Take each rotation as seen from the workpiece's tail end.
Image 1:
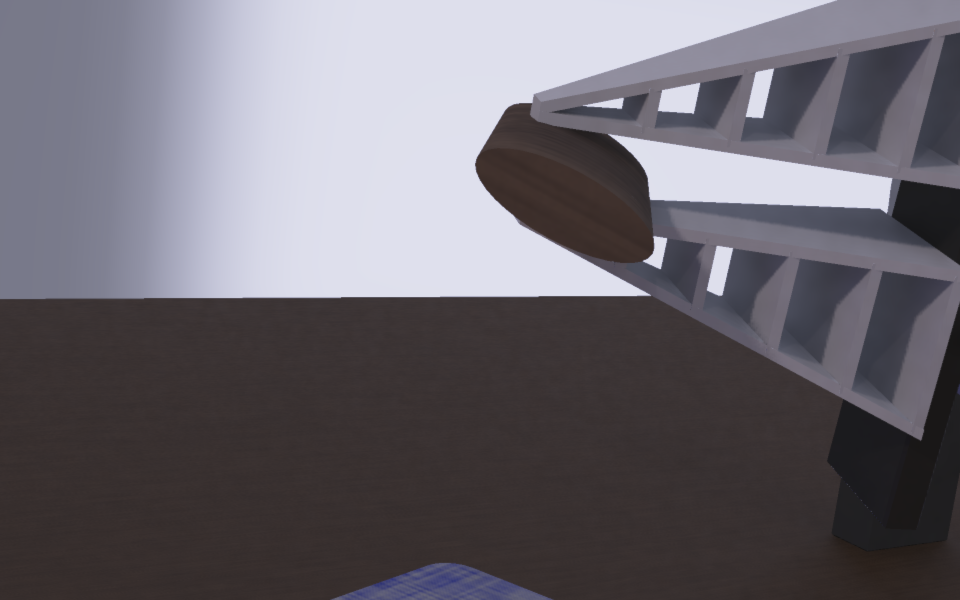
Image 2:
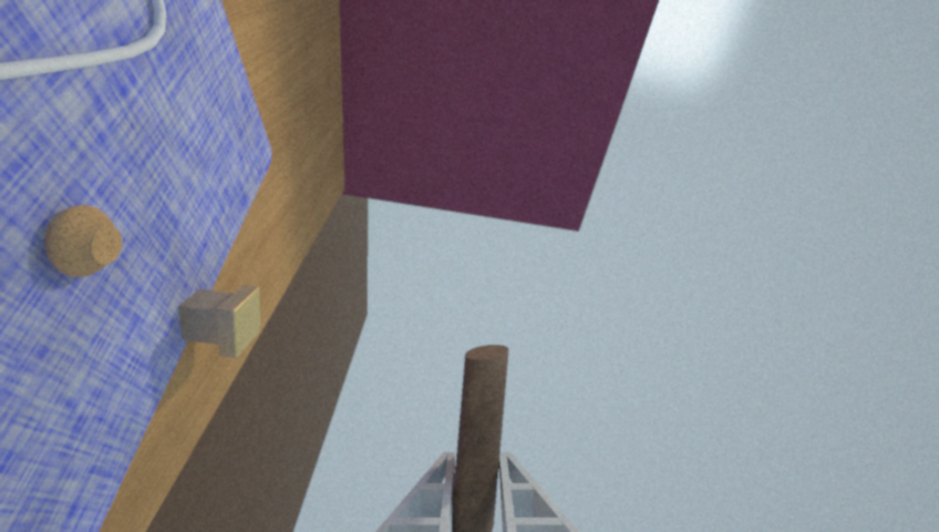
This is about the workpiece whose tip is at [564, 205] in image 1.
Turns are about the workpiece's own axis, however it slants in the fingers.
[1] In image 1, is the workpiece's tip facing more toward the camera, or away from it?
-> Toward
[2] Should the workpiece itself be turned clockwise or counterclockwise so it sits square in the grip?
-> Clockwise
